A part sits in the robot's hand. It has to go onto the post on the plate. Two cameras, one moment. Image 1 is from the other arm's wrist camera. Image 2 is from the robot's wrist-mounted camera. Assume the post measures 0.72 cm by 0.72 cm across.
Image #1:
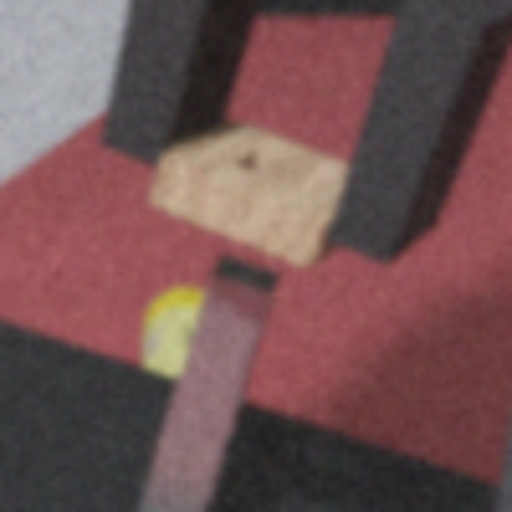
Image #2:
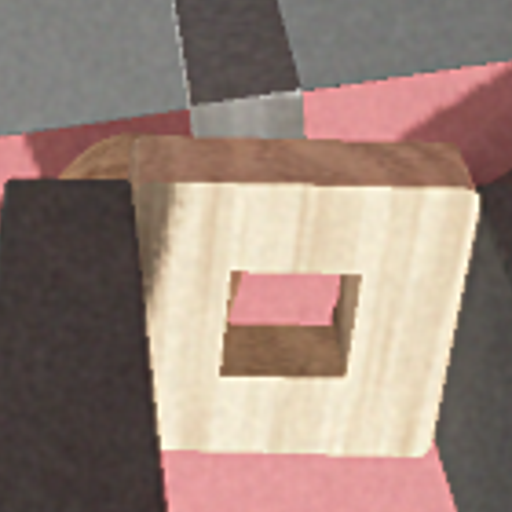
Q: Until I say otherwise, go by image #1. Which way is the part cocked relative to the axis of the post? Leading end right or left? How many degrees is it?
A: 0 deg
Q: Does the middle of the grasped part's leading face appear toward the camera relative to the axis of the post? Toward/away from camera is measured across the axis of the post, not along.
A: yes
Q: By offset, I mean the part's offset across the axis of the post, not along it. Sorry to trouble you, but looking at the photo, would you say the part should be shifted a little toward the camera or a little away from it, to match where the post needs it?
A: away
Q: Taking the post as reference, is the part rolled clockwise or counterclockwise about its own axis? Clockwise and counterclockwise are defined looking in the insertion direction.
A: clockwise
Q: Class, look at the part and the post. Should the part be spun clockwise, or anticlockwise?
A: anticlockwise
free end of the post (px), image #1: [246, 273]
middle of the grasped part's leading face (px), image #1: [262, 215]
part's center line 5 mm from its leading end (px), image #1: [274, 175]
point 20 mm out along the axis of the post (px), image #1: [293, 115]
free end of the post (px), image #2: [251, 145]
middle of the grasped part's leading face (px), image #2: [278, 273]
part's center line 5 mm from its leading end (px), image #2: [287, 318]
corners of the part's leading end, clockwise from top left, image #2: [131, 132], [462, 140], [413, 401], [113, 393]
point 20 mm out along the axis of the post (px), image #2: [288, 317]
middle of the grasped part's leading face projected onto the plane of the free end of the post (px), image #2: [263, 200]
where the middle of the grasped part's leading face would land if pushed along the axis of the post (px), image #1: [241, 287]
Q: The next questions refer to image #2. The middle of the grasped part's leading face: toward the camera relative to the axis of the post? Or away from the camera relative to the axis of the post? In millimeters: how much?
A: 4 mm away
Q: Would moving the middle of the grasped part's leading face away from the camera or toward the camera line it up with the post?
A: toward
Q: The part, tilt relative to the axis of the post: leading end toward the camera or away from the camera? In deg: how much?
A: 0 deg
